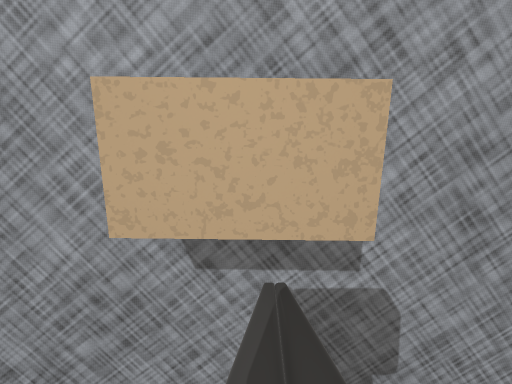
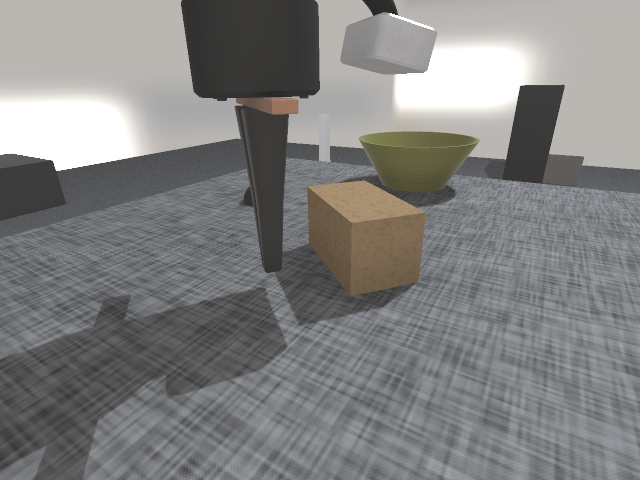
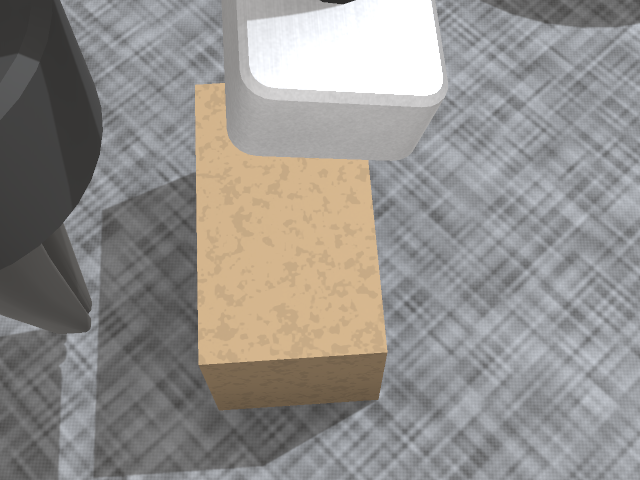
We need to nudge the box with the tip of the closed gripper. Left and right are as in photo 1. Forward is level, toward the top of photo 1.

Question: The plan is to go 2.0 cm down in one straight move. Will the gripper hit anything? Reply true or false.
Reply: true
